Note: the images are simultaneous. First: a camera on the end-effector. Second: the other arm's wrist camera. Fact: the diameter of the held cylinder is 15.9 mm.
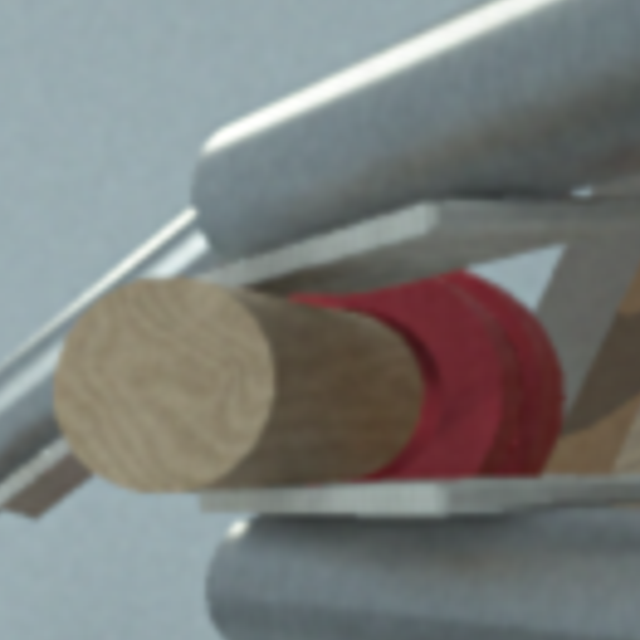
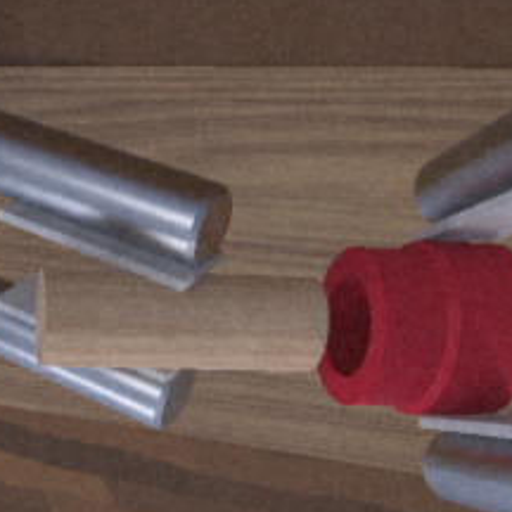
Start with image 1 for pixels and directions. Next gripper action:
It's lined up and straight, so guide it straight in.
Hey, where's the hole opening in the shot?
[342, 399]
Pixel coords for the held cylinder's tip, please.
[327, 397]
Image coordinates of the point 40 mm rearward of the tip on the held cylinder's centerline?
[184, 387]
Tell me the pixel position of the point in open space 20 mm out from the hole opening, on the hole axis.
[283, 394]
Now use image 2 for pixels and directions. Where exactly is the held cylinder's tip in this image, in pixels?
[308, 324]
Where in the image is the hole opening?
[346, 326]
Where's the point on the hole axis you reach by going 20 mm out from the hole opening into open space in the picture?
[234, 323]
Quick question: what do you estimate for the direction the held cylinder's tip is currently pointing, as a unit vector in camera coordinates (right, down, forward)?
[0.99, 0.01, 0.15]
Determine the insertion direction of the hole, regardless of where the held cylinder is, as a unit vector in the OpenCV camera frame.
[0.99, 0.01, 0.15]
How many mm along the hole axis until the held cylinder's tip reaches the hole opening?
6.8 mm
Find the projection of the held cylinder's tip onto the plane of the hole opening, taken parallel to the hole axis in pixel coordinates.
[346, 325]
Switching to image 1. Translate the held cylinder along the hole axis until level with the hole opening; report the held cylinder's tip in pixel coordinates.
[346, 399]
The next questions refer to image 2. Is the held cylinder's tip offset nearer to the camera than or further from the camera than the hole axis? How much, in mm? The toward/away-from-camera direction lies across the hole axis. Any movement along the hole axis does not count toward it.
further, 0.3 mm
